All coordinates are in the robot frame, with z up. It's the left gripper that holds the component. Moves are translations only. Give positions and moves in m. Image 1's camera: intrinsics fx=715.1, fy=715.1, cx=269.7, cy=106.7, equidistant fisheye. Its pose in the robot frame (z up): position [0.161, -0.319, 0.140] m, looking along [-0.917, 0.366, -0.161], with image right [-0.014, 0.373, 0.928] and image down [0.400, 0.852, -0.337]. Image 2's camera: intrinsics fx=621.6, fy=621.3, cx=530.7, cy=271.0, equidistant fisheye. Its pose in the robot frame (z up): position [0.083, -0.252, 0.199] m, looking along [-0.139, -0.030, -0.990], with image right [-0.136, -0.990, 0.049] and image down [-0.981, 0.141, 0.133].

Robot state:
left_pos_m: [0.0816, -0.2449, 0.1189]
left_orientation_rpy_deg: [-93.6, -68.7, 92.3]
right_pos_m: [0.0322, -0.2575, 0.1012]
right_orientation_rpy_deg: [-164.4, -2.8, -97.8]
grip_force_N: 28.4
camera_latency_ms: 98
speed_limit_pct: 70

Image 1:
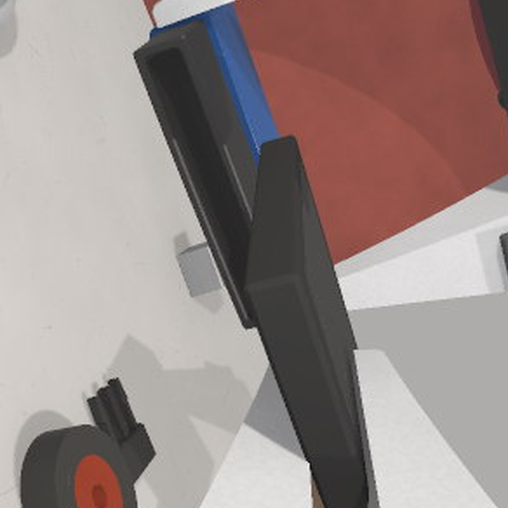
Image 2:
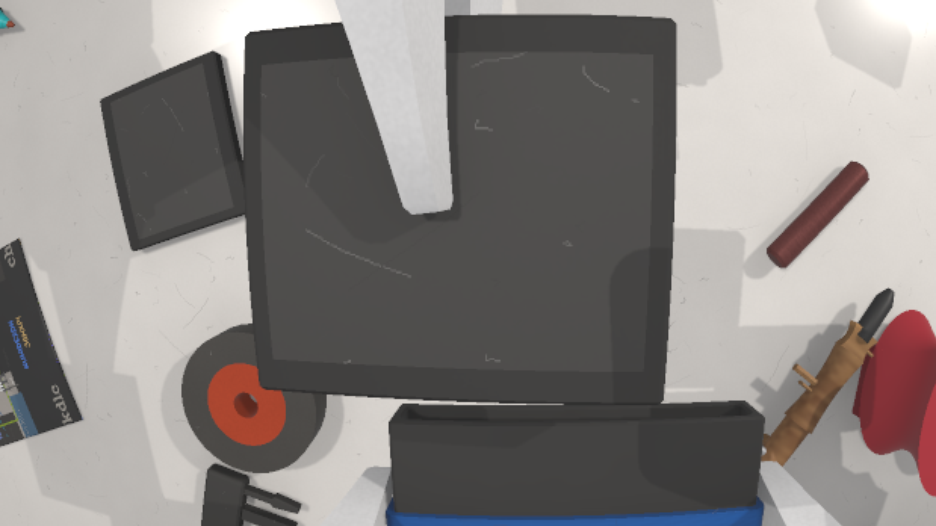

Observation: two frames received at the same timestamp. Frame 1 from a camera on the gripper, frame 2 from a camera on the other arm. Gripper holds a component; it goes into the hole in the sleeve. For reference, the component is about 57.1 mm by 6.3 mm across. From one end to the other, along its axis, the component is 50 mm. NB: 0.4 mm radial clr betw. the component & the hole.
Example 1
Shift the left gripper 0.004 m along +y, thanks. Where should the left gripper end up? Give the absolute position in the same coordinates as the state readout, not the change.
[0.0816, -0.2409, 0.1189]
